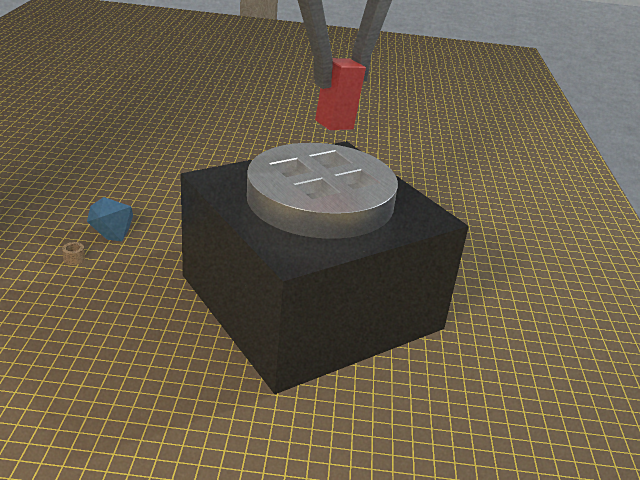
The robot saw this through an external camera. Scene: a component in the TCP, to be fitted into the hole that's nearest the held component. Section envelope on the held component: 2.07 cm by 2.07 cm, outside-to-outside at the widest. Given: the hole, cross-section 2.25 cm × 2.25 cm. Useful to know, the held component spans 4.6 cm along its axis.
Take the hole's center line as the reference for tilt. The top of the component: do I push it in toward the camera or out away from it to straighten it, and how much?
In toward the camera, 5.0 degrees

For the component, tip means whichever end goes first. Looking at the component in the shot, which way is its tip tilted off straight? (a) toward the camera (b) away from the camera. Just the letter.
a

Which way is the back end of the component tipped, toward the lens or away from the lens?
Away from the lens

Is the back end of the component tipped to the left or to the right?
right
